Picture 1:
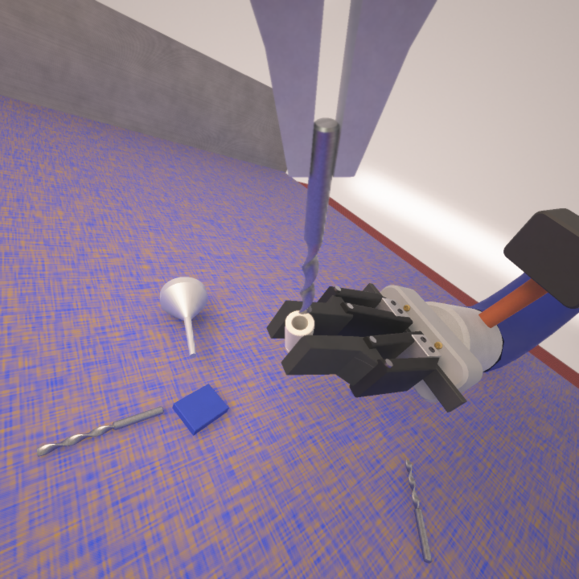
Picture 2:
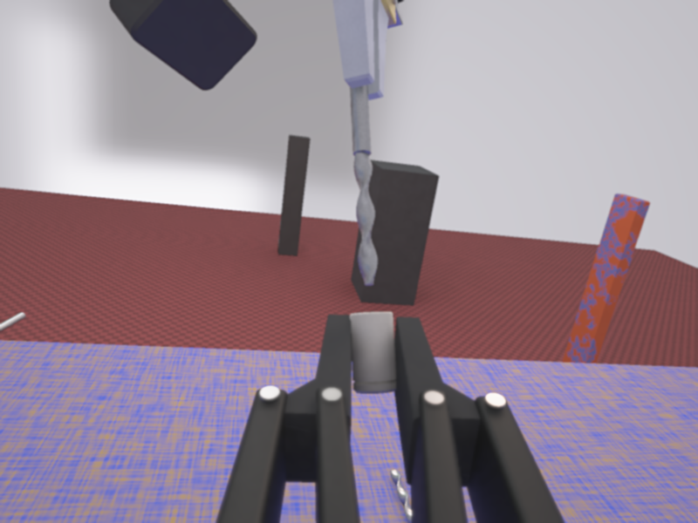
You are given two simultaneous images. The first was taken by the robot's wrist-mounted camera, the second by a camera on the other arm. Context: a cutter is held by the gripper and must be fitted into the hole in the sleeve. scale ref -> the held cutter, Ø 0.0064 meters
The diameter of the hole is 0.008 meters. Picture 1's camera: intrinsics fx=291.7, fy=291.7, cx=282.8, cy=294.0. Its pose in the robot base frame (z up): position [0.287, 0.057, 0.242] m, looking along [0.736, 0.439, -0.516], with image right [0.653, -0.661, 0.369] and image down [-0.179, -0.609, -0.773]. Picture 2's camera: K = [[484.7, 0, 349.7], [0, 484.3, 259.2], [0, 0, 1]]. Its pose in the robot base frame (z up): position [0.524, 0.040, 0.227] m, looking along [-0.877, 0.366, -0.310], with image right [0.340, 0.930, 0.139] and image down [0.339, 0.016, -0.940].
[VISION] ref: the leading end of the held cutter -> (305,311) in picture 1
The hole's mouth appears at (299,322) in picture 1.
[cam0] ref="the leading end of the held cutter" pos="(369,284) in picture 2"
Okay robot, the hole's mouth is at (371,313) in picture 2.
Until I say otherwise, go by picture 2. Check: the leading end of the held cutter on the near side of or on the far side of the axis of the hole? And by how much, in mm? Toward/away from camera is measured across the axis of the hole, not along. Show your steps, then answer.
Picture 2: leading end at (369,284), hole at (371,313)
Picture 1: leading end at (305,311), hole at (299,322)
Let g be the gap along the axis, d the offset away from picture 2's camera, and s the offset to the right in picture 2
s ≈ -0.2 mm
In picture 2 it looks 9.4 mm out along the axis: 1.0 g - 0.05 d = 9.4
In picture 1 it looks 1.9 mm across the axis (right is positive): -0.91 d - 0.4 s = 1.9
Solving: g = 9.3 mm, d = -2.0 mm
So: 2.0 mm to the near side
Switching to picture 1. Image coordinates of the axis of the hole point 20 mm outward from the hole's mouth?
(302,298)
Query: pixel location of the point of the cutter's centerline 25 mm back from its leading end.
(309,276)
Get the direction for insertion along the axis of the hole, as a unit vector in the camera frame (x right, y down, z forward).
[0.00, 0.59, 0.81]
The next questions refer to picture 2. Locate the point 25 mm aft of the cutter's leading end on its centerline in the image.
(365,210)
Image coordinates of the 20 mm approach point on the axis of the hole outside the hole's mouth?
(367,253)
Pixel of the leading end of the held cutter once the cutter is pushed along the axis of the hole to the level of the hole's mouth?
(370,313)
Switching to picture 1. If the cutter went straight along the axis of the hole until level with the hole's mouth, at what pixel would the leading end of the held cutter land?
(303,321)
